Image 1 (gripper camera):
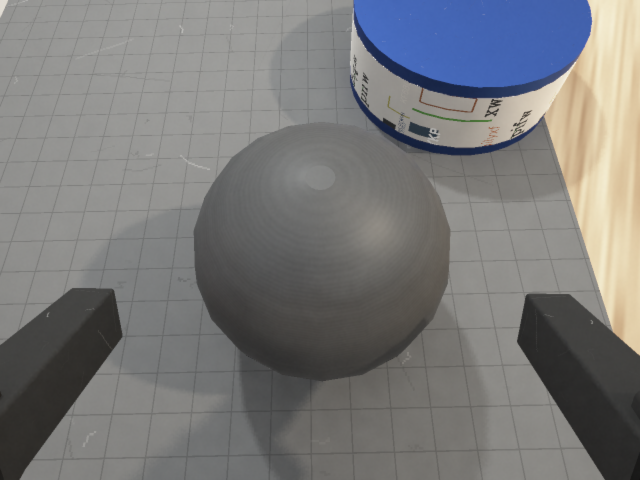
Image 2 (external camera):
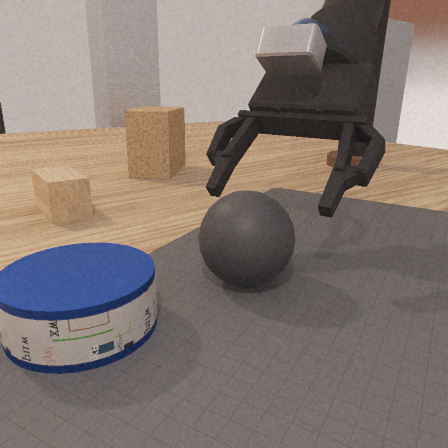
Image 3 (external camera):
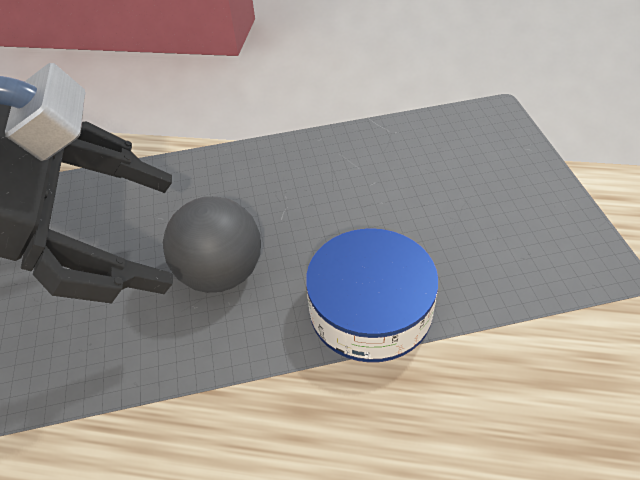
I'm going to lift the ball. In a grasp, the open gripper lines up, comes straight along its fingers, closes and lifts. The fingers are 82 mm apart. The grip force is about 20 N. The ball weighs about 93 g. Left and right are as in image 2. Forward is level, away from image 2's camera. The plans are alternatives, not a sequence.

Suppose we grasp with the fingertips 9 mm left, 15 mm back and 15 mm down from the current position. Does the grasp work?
Yes

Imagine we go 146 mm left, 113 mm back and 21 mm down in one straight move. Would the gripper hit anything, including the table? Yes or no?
Yes

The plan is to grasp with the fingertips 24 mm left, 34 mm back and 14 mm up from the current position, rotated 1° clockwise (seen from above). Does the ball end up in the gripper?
No.

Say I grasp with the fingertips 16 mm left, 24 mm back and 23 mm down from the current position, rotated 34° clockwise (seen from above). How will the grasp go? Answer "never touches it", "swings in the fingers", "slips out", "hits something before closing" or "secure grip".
secure grip

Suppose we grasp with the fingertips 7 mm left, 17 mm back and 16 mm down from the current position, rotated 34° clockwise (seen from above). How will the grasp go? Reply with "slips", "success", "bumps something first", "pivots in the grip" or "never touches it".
success

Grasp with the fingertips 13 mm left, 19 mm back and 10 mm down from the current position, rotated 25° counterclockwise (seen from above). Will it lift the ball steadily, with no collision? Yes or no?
Yes
